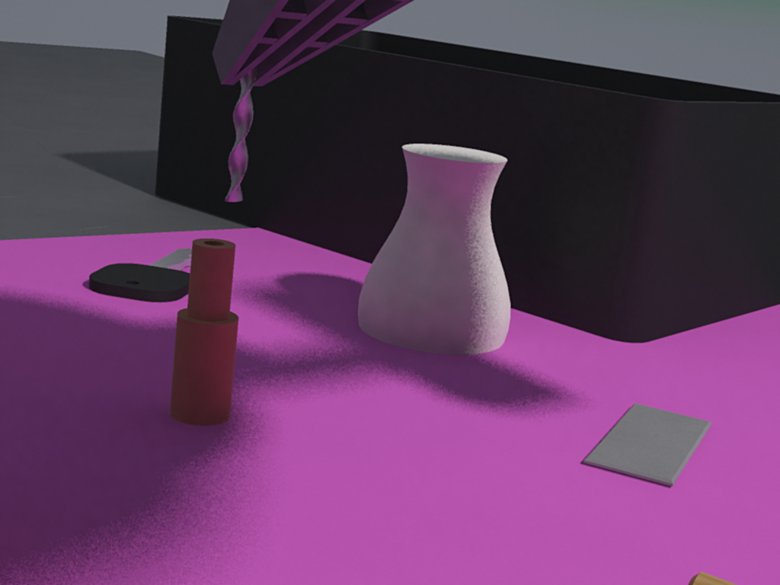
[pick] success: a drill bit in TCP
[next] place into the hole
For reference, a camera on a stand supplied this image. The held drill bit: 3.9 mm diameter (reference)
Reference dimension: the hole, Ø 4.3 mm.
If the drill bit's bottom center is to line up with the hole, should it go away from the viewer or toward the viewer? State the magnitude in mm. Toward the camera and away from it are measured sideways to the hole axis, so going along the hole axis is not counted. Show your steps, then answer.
Bottom at (233, 200), hole at (214, 243)
Gap along the axis ≈ 10.5 mm
Pushed straight in, it lands at (229, 250)
Its miss has a component of 5.5 px toward the viewer
Scale that way ≈ 1.08 px/mm
Offset = 5.5 / 1.08 = 5.1 mm
=> Away, 5.1 mm
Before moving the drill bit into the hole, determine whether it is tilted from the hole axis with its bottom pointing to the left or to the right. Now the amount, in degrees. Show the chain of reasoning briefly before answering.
Bottom at (233, 200)
20 mm back along its center line: (244, 107)
If it were straight, that would be at (242, 101)
The difference has a component of 2.0 px to the right
At about 5.09 px/mm, that's 2.0 / 5.09 = 0.4 mm
Its top leans asin(0.4 / 20) = 1° that way, so its bottom points to the left
=> Left, 1°
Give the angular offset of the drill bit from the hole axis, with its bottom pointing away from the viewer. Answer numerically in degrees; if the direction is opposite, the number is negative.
13
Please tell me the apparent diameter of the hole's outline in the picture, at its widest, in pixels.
21 px
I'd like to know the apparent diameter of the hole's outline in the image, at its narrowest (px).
5 px
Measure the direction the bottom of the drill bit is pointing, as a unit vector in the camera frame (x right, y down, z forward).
[-0.16, 0.88, 0.45]
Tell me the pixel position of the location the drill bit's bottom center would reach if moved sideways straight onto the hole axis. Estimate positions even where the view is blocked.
(218, 194)
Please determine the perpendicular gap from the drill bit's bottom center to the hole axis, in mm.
6.0 mm
